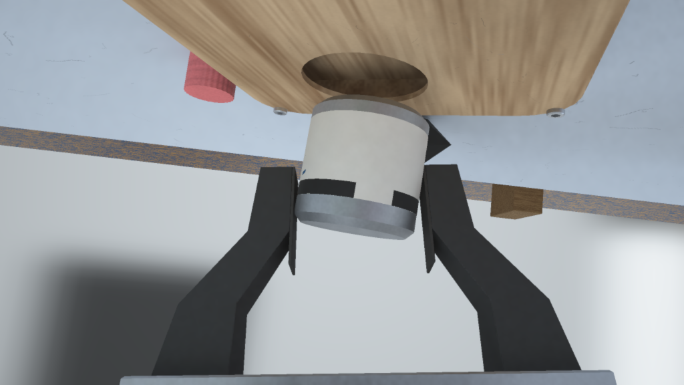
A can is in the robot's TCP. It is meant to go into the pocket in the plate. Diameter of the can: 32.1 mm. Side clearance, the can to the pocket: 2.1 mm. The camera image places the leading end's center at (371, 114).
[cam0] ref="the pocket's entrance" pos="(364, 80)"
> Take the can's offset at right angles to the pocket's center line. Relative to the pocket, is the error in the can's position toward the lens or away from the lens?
Toward the lens
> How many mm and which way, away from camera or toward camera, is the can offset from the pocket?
4.3 mm toward the camera.
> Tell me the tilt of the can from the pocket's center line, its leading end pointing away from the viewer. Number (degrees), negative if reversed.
0
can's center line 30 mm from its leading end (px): (353, 221)
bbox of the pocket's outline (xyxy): [301, 52, 428, 102]
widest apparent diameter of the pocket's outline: 127 px
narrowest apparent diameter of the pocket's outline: 49 px
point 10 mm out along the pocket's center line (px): (360, 114)
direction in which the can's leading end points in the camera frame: [0.17, -0.98, 0.14]
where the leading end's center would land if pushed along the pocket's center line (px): (375, 76)
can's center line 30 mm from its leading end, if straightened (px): (359, 222)
